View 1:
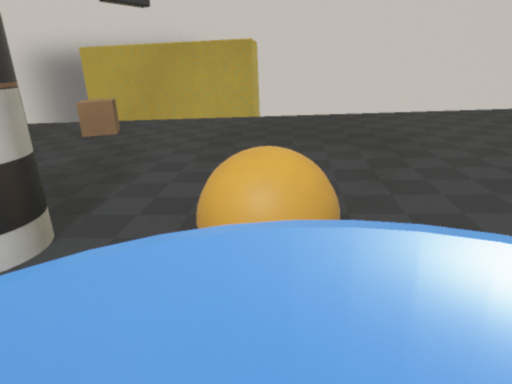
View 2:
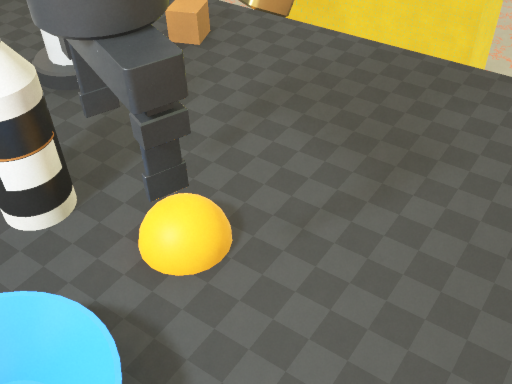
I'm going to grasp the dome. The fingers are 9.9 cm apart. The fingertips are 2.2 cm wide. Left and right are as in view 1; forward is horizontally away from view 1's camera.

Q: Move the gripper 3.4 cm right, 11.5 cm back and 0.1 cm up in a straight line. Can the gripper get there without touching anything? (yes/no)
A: yes
